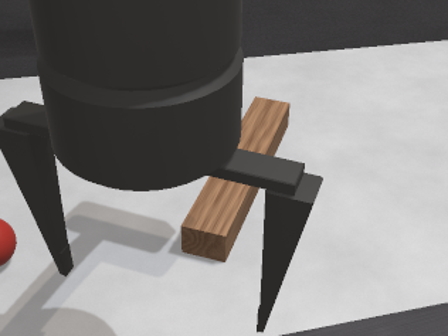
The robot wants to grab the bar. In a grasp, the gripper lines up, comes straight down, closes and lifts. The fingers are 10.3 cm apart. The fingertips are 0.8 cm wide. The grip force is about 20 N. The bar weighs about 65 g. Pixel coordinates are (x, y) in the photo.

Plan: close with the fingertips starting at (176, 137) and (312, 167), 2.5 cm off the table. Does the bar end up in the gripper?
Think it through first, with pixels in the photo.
Way in: clear.
Between the pads: nothing. They close 0.2 cm short of it.
Answer: No.
